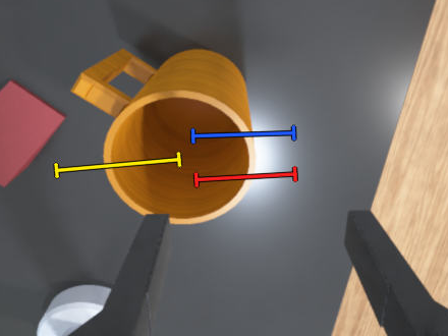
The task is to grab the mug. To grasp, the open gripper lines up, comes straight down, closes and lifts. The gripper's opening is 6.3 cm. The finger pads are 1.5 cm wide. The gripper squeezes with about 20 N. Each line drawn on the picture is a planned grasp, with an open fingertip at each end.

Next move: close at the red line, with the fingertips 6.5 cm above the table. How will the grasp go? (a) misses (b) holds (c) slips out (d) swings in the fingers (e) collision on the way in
e
